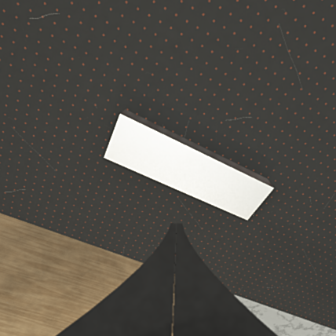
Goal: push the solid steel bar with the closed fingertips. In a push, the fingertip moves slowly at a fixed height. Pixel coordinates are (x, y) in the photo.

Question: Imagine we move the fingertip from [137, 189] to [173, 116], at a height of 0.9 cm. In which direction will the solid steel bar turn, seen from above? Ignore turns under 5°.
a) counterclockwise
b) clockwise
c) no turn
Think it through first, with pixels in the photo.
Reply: In the photo, it goes mostly up.
The center of mass is at [190, 168].
The push's line passes left of the center of mass.
Pushing up, left of the center of mass, turns it clockwise.
Answer: b
